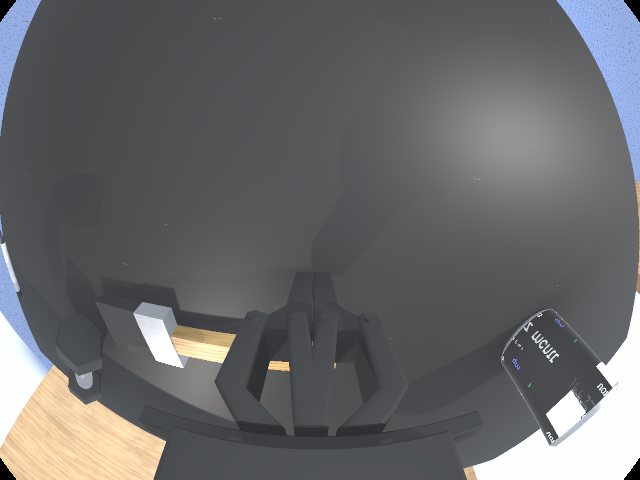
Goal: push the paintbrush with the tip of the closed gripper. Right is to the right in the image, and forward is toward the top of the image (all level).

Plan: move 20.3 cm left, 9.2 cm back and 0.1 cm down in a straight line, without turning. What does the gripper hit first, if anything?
The paintbrush
